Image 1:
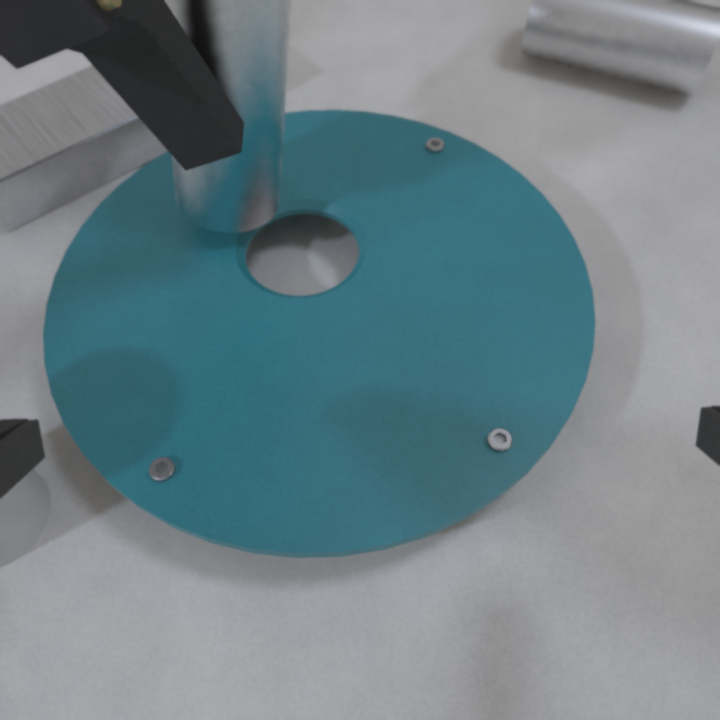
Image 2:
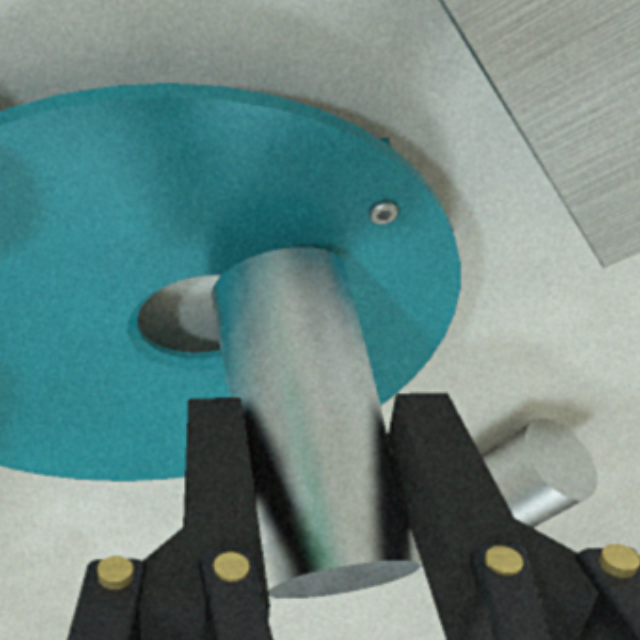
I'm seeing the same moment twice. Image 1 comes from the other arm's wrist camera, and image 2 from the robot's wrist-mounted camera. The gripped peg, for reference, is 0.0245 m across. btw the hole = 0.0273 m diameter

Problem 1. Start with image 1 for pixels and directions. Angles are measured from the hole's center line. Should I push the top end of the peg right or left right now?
Left

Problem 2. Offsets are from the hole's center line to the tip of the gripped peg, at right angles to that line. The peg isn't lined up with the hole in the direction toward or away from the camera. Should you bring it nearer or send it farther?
Nearer

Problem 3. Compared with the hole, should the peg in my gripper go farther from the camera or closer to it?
It should go closer to the camera.

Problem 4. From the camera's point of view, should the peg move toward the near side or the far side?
Toward the near side.

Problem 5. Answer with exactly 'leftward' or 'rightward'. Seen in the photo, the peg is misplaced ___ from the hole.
leftward

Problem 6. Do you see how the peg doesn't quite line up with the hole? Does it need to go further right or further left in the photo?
It needs to go further right.

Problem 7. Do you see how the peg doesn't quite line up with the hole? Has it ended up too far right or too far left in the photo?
It's ended up too far left.

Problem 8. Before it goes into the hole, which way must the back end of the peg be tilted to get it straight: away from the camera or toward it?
The back end must be tilted 3° toward the camera.

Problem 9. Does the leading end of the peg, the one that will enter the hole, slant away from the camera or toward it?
toward

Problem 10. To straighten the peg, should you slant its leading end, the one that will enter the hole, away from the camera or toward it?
away
